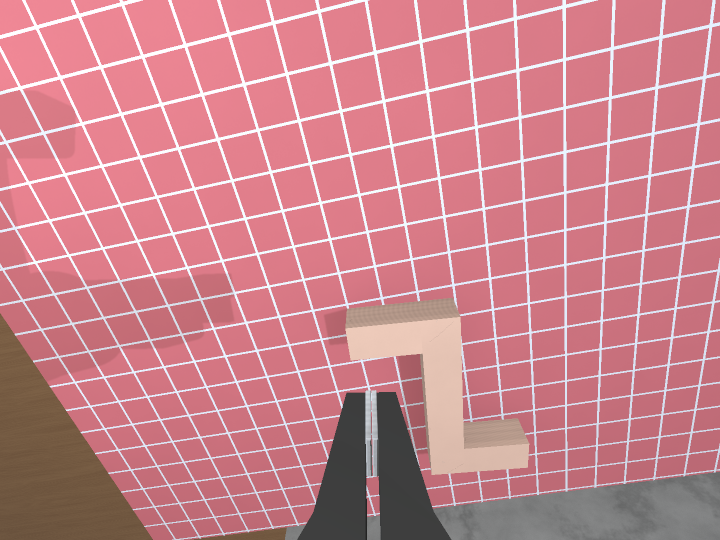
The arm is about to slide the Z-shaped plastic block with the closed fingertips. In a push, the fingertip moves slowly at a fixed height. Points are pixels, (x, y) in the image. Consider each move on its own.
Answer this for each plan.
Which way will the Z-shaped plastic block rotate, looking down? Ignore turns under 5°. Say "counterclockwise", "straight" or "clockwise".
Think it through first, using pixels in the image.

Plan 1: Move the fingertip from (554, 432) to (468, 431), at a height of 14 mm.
Center of mass: (441, 391)
Looking along the push, its line passes 39 mm left of the center of mass.
Pushing on the left turns it clockwise.
Answer: clockwise

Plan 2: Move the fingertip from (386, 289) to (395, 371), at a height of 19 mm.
Center of mass: (441, 391)
Looking along the push, its line passes 33 mm right of the center of mass.
Pushing on the right turns it counterclockwise.
Answer: counterclockwise

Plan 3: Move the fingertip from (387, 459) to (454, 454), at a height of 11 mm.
Center of mass: (441, 391)
Looking along the push, its line passes 70 mm right of the center of mass.
Pushing on the right turns it counterclockwise.
Answer: counterclockwise
